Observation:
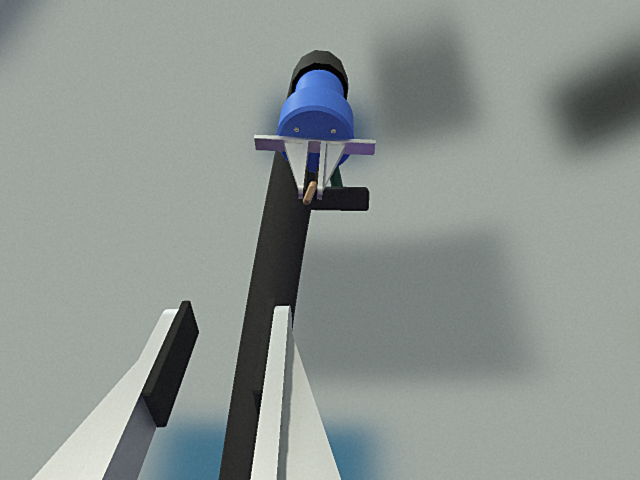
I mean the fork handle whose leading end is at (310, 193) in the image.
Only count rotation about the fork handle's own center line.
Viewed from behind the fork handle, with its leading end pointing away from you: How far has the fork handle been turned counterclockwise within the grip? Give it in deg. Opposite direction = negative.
20
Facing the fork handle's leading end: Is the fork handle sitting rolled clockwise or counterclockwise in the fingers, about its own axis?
clockwise
